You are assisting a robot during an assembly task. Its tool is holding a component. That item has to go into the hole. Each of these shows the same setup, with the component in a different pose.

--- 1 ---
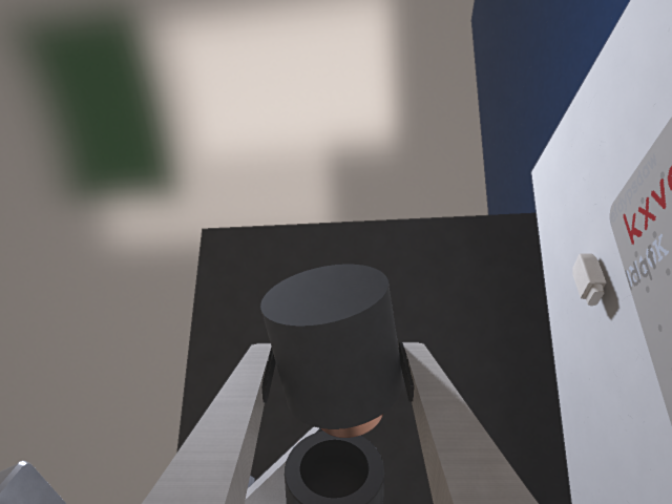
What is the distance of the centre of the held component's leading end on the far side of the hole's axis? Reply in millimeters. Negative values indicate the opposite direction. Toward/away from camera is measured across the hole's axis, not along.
0
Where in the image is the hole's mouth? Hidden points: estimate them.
(334, 466)

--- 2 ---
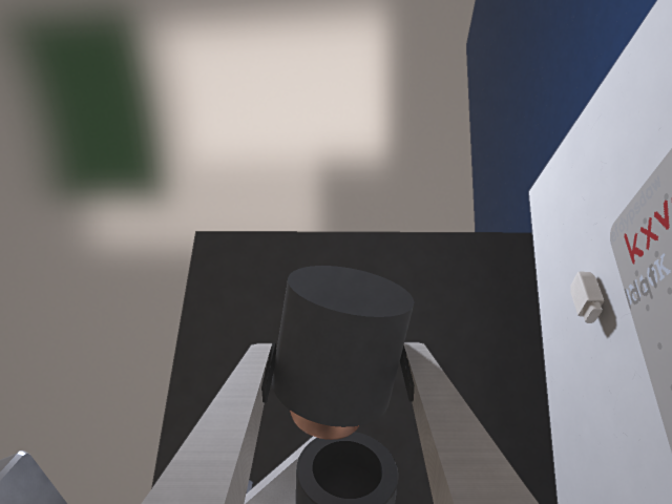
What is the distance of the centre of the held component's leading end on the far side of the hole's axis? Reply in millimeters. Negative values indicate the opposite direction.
-1
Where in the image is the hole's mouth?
(347, 467)

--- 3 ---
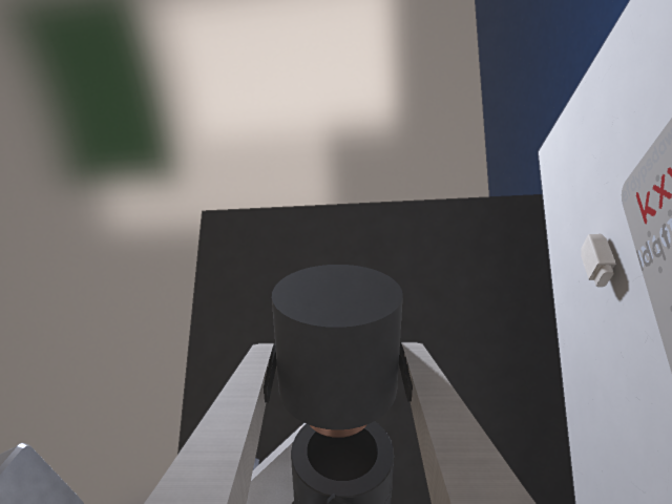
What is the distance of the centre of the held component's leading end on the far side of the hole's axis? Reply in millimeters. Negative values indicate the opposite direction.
2
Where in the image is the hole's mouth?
(342, 449)

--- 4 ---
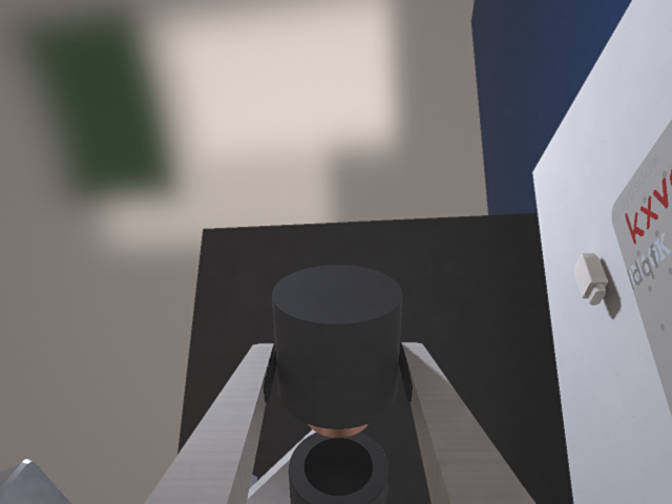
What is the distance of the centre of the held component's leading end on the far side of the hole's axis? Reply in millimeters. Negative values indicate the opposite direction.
0
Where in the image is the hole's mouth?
(338, 464)

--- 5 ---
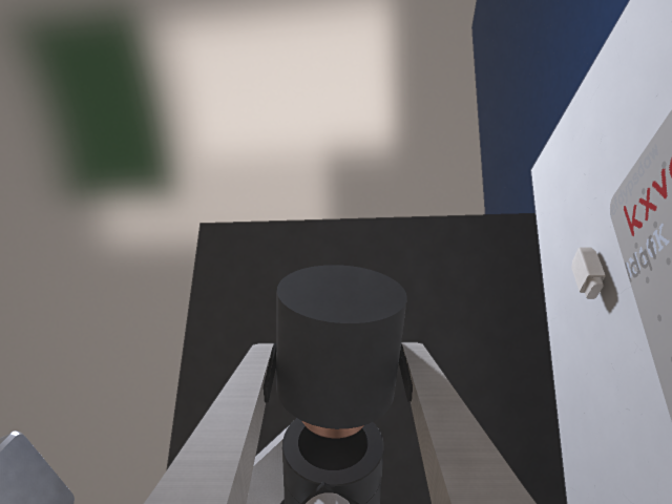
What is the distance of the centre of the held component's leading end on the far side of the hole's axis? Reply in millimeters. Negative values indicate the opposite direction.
-2
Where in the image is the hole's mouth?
(333, 441)
